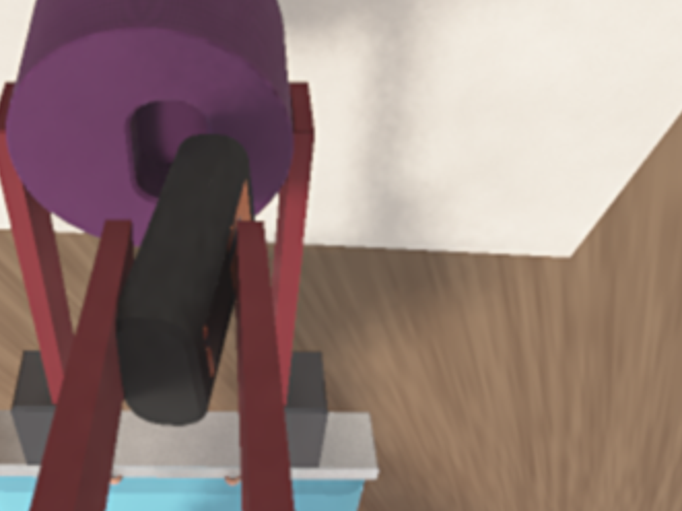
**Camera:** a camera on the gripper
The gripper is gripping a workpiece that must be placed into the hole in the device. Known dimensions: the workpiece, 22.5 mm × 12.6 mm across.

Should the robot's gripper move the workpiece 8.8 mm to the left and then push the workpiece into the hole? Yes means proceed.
No. Tilt the workpiece's back end 11.0° to the right and 6.6° further from the camera, pivoting on its tip. Roll it 7.7° clockwise, as seen from its back end. Then make that move, and slide it straight in.

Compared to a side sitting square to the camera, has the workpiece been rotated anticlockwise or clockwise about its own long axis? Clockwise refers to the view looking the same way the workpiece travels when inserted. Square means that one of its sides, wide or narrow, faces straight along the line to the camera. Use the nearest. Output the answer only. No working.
anticlockwise

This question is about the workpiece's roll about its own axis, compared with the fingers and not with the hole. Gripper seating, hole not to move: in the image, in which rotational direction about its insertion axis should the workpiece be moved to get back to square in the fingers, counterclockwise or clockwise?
Clockwise

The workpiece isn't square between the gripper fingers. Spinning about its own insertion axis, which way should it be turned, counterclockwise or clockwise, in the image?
clockwise

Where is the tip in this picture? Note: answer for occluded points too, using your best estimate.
(217, 185)

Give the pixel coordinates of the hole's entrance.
(169, 156)

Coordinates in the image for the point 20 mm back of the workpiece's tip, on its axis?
(194, 259)

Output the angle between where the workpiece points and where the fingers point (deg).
17.1

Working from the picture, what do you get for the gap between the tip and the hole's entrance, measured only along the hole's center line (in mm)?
6.8

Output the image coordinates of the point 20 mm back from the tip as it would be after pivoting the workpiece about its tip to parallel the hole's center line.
(217, 271)

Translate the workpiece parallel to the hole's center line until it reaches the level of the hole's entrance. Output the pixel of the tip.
(218, 159)
